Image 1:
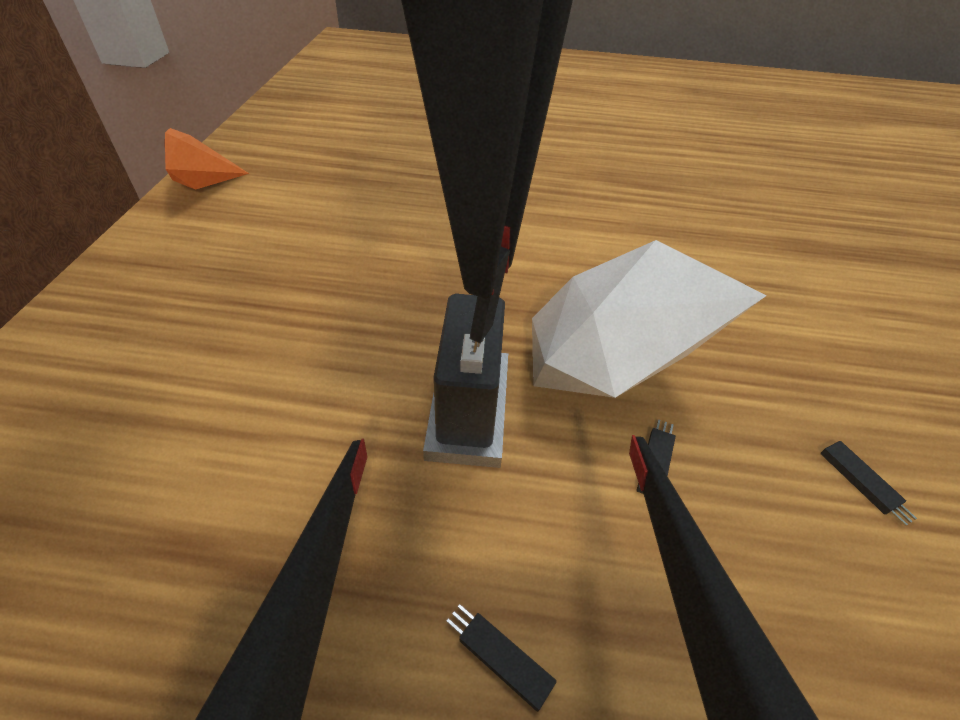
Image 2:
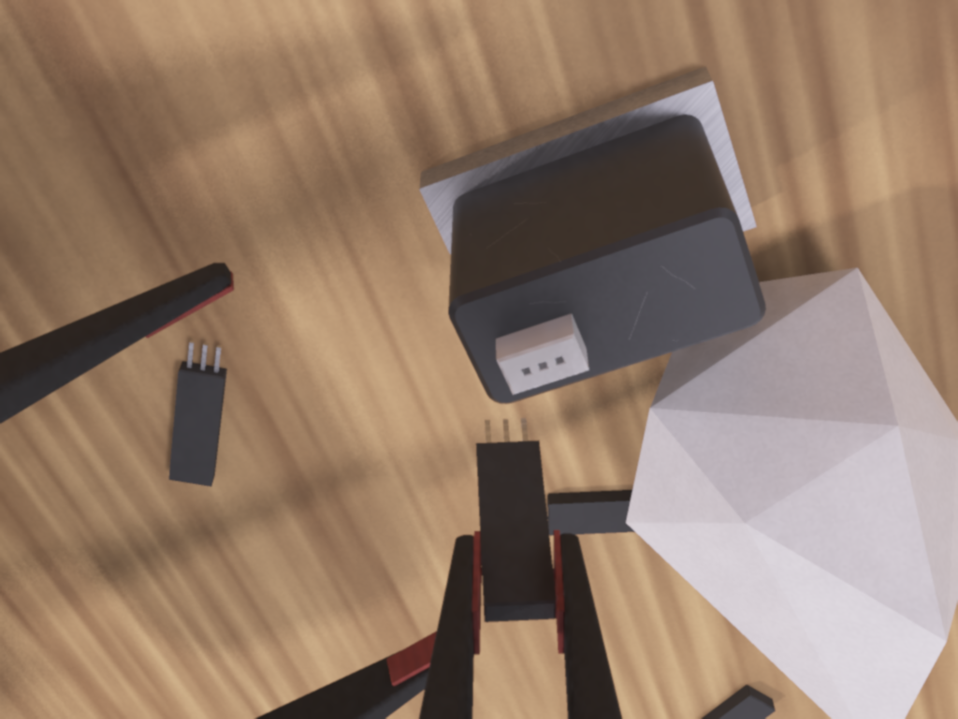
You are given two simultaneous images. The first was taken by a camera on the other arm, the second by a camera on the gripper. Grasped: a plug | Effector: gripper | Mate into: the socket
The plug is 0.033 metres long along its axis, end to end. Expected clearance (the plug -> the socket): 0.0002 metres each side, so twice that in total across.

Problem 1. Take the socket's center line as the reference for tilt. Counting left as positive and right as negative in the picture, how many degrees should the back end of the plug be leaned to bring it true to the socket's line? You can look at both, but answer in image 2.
2°

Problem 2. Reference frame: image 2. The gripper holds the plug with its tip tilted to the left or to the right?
The tip is tilted to the left.

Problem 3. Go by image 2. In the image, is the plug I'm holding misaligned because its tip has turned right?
No

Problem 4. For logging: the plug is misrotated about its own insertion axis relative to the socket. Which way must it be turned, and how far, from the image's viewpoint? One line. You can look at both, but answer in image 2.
counterclockwise 20 degrees

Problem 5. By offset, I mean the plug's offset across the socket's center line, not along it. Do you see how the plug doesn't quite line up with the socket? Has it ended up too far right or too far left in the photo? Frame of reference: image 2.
It's ended up too far left.

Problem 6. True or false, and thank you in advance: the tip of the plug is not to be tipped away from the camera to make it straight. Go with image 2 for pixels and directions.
False

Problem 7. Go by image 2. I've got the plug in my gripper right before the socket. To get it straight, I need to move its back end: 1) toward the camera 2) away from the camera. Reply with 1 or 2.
1

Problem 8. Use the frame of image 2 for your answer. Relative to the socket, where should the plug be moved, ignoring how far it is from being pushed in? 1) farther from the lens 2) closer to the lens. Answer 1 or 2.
2

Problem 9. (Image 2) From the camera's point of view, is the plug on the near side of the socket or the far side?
The far side.

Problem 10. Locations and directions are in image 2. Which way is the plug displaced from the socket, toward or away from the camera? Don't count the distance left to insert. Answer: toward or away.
away
